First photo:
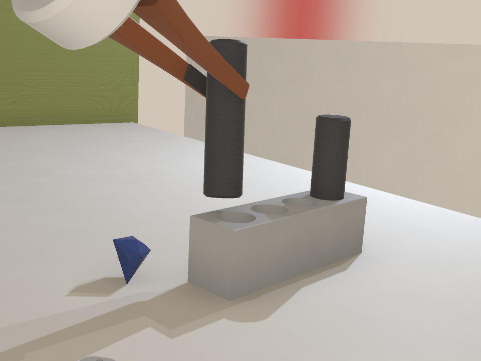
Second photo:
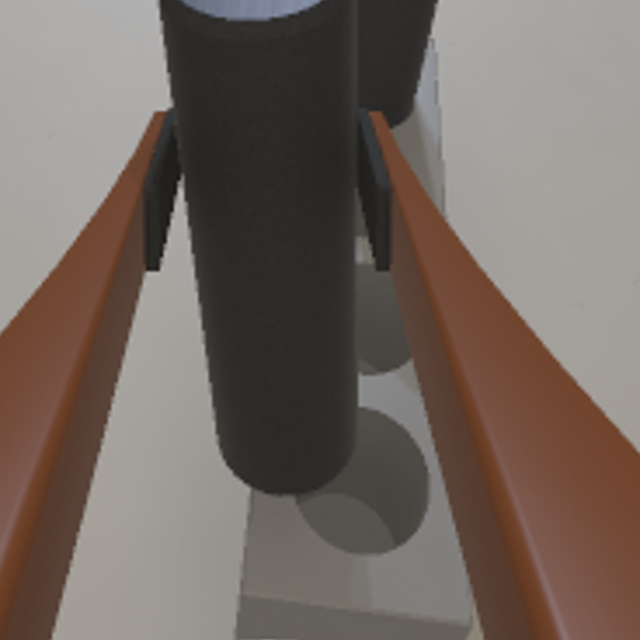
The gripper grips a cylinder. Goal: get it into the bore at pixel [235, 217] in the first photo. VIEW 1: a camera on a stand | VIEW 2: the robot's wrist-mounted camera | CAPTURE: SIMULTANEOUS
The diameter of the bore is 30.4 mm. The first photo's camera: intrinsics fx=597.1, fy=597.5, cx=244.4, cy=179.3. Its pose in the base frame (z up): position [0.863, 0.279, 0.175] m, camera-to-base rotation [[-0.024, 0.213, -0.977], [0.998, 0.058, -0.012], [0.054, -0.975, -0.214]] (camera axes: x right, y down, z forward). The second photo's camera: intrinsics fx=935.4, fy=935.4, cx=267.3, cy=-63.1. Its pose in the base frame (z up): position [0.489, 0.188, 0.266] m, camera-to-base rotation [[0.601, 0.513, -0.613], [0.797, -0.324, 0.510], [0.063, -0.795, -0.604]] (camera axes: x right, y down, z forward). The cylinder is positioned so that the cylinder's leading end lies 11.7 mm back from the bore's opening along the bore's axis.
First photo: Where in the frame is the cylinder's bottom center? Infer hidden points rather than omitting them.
(222, 196)

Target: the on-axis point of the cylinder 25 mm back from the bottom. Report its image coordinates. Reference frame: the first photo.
(223, 163)

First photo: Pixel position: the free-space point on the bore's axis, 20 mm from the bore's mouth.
(237, 190)

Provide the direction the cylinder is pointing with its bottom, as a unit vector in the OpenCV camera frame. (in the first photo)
[-0.03, 1.00, 0.06]

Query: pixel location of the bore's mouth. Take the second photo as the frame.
(360, 476)

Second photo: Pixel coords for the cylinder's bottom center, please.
(287, 429)

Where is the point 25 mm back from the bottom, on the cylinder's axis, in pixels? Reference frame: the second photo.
(282, 355)

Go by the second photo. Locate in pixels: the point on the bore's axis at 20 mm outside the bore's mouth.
(372, 432)

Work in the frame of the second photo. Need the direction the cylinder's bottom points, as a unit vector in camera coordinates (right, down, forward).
[0.05, 0.86, 0.51]

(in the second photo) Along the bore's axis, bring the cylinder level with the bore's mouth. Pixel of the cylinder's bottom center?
(283, 455)

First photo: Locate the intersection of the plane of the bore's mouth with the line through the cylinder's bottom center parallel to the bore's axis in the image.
(222, 211)

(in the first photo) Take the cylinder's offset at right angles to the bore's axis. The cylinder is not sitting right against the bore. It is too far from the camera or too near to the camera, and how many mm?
Too far from the camera, by 13.6 mm.

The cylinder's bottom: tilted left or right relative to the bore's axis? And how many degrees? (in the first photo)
1.0° right

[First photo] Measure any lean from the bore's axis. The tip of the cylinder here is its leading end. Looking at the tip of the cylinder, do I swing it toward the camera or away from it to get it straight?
Away

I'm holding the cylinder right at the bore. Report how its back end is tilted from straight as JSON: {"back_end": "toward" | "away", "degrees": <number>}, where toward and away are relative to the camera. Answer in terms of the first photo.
{"back_end": "away", "degrees": 9.1}

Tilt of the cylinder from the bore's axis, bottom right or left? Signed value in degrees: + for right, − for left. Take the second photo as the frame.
8.0

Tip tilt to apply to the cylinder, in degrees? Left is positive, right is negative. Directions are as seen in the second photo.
+8.0°
